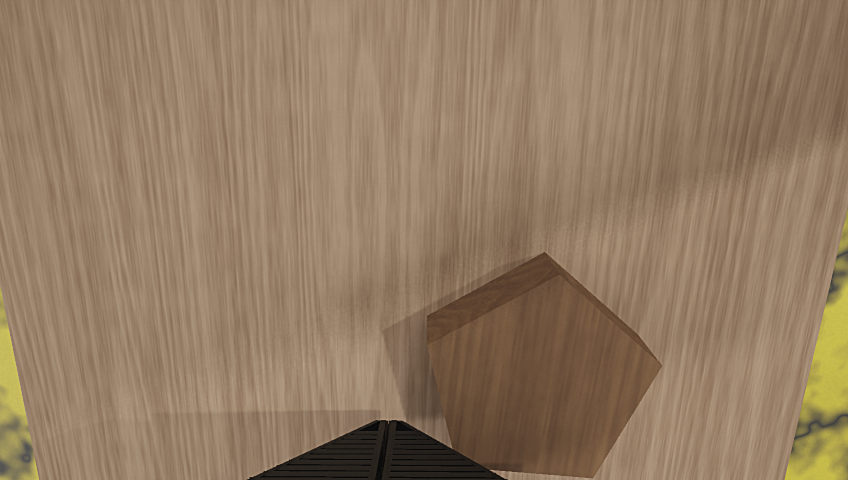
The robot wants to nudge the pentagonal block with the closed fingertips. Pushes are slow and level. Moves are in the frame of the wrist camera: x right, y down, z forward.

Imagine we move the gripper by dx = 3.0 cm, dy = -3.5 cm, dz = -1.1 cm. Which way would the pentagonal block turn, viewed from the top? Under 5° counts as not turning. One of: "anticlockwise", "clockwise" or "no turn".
clockwise

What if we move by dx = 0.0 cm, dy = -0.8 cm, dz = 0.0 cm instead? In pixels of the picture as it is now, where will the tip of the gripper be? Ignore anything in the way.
[388, 412]
